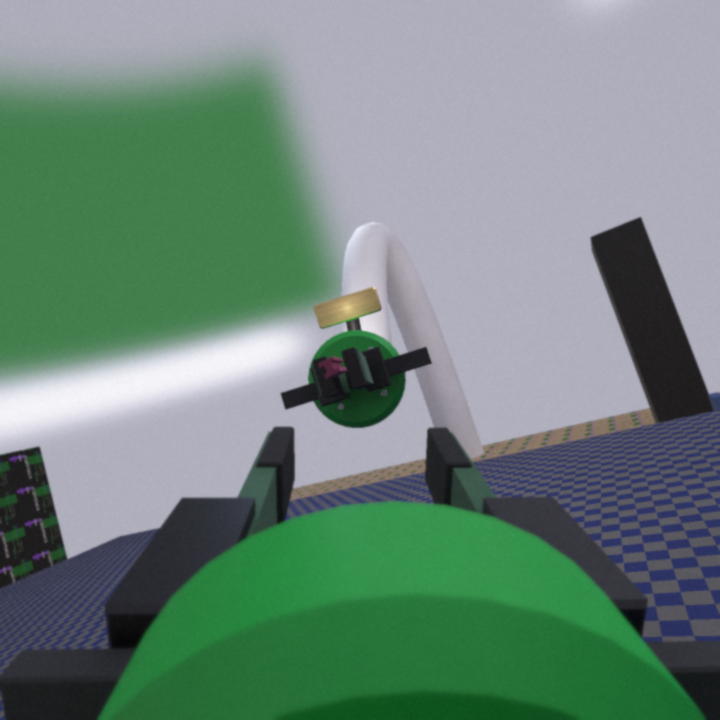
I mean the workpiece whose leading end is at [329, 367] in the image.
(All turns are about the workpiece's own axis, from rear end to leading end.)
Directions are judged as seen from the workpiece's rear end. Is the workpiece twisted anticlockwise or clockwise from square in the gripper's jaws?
Clockwise
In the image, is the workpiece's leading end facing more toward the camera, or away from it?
Toward
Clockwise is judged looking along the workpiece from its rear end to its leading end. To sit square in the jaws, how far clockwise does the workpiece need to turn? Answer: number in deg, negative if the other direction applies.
-11.3
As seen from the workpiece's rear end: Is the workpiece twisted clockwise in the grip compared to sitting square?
Yes
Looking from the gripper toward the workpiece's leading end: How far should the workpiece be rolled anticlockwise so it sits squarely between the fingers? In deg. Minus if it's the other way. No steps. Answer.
11.3
